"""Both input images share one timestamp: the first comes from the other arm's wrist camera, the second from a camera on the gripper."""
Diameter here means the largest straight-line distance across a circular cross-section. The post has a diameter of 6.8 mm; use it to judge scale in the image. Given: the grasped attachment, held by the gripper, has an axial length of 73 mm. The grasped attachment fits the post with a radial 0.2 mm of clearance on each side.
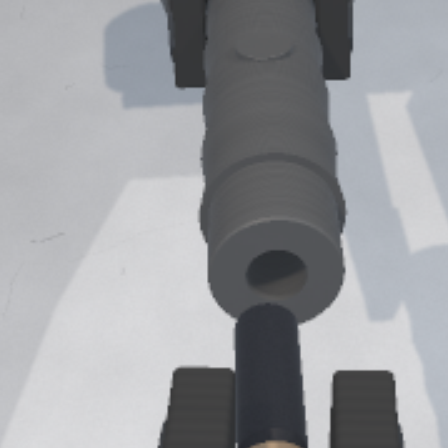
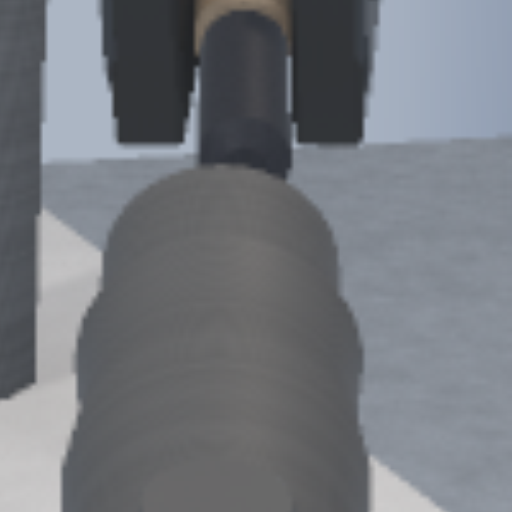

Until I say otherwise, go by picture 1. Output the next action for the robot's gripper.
Shift the grasped attachment 1.5 mm left and 2.0 mm toward the camera. Then guide it straight on.
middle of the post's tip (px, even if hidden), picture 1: [265, 319]
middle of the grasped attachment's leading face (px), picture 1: [276, 275]
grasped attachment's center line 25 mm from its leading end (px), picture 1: [269, 158]
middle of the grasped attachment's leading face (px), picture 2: [220, 267]
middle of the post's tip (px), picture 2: [243, 170]
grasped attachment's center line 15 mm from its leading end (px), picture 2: [218, 390]
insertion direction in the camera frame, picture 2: [-0.02, -0.40, 0.92]
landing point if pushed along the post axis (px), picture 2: [222, 195]
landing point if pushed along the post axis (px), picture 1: [280, 333]
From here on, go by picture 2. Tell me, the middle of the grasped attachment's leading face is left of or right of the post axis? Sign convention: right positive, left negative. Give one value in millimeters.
-1.5
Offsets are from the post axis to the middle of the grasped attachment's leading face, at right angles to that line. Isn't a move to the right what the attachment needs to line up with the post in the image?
Yes
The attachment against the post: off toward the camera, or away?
away
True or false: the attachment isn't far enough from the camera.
False
